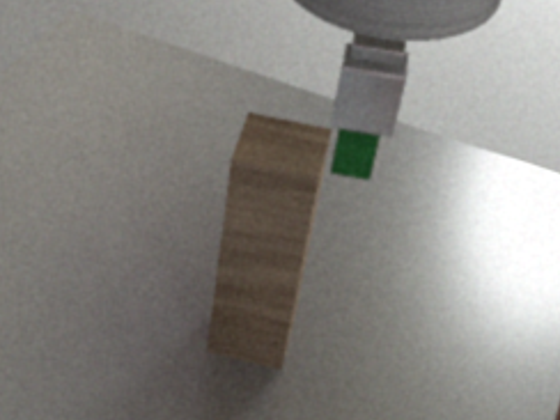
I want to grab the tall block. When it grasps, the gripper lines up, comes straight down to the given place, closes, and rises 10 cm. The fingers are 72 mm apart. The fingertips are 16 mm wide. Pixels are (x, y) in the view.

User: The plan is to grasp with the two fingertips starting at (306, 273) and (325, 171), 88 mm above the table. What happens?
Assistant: It's held firmly, and lifts cleanly.
